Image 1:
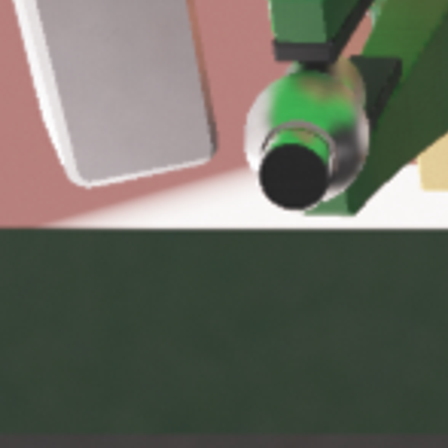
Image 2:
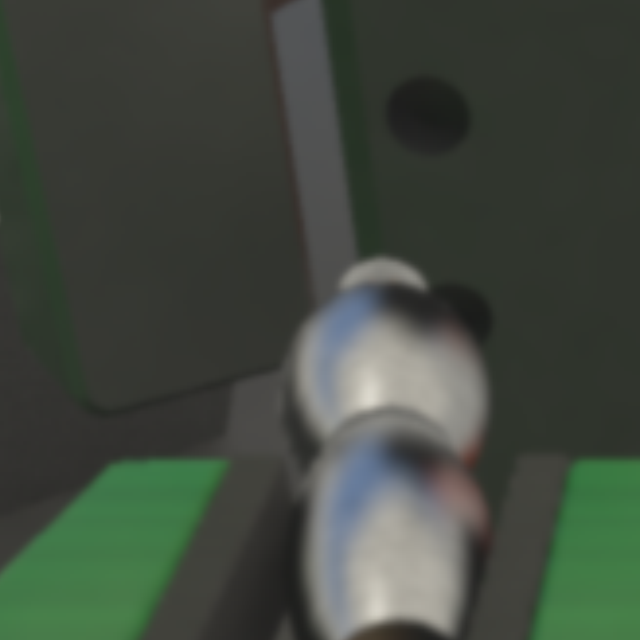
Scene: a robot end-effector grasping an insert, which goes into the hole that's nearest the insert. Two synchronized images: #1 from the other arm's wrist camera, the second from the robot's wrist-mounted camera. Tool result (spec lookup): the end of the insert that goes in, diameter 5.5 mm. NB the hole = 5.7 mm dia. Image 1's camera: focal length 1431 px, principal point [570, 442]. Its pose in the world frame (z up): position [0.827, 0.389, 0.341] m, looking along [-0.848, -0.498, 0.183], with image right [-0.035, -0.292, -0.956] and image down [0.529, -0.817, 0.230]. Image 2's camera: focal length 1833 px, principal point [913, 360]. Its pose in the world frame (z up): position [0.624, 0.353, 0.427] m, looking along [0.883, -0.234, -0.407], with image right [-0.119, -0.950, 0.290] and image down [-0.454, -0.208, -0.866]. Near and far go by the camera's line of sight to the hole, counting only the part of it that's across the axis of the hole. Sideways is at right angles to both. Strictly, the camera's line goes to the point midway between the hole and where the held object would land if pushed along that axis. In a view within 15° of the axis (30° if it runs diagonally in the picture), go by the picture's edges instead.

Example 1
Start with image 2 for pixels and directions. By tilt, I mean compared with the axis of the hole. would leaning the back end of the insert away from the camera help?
yes
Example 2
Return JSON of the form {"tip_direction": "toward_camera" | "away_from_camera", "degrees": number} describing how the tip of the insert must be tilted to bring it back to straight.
{"tip_direction": "toward_camera", "degrees": 9}
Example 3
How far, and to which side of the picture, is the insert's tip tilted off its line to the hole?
5° to the left
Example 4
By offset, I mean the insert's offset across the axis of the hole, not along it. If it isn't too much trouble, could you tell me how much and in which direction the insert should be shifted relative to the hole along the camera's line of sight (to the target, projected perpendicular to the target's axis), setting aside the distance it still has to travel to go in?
5.2 mm toward the camera
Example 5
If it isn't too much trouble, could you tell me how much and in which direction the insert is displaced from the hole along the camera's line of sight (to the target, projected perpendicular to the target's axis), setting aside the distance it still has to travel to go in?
5.2 mm away from the camera
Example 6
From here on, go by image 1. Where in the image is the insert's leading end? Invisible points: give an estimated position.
[292, 177]
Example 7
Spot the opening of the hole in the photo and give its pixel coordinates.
[160, 308]
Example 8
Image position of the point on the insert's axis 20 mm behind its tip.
[310, 128]
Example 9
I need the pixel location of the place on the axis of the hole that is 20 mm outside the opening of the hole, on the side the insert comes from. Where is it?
[225, 191]
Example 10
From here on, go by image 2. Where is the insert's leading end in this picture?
[382, 302]
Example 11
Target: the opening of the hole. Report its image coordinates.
[428, 116]
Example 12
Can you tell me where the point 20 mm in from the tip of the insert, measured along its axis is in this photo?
[386, 419]
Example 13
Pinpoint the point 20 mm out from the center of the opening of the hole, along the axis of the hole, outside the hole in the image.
[390, 220]
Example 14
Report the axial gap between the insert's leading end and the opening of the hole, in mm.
20.0
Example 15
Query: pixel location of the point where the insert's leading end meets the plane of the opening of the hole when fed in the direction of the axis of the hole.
[420, 189]
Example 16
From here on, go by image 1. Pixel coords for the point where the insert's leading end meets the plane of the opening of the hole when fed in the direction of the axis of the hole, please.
[240, 292]
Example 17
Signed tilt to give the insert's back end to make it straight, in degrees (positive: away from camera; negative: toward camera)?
-10°
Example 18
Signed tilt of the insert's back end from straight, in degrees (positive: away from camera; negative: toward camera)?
+10°
